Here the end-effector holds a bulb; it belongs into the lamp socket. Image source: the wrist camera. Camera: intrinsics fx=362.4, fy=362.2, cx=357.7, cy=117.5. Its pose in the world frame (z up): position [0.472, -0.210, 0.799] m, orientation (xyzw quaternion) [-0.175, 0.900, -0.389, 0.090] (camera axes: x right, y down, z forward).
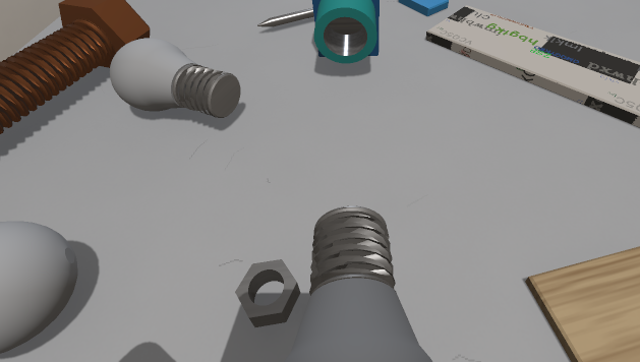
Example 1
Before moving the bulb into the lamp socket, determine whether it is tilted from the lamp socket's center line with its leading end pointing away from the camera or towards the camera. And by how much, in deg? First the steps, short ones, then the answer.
If it were straight, the bulb would be seen about 60° from end-on
It's seen about 52° from end-on
Its tail end leans 60 - 52 = 8° towards the camera, so its leading end points away from the camera
Answer: away, 8 degrees

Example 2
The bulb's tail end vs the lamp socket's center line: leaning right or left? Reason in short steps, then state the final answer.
Leading end at (350,228)
20 mm back along its center line: (354,319)
If it were straight, that would be at (349,325)
The difference has a component of 4.6 px right
At about 5.43 px/mm, that's 4.6 / 5.43 = 0.8 mm
Its tail end leans asin(0.8 / 20) = 2° that way, so its leading end points left
Answer: right

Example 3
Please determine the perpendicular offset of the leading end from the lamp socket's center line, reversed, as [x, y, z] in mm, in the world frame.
[3.0, 1.3, 0.1]

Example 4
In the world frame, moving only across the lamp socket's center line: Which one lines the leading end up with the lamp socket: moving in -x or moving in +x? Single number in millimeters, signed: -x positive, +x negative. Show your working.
Move right ≈ -3.3 mm, along [-0.92, -0.38, -0.07]
Move away from the camera ≈ 0.1 mm, along [0.07, 0.03, -1.00]
x: -3.3 × -0.92 + 0.1 × 0.07 = 3.0 mm
Answer: -3.0

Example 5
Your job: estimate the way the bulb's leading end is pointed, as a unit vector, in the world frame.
[0.43, -0.89, -0.13]

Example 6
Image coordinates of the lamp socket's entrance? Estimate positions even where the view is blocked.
(345,37)

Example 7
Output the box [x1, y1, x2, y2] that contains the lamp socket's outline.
[323, 17, 367, 55]

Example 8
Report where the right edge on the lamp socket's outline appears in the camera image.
(367,38)

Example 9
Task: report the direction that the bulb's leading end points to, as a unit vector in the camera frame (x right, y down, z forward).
[-0.05, -0.58, 0.81]

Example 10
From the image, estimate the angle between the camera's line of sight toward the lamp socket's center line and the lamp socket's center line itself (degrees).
30 degrees

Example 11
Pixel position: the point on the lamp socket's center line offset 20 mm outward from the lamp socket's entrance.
(344,66)

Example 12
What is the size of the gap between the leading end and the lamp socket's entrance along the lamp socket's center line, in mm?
83.9 mm

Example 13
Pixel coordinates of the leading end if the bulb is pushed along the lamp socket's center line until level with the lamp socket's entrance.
(353,37)
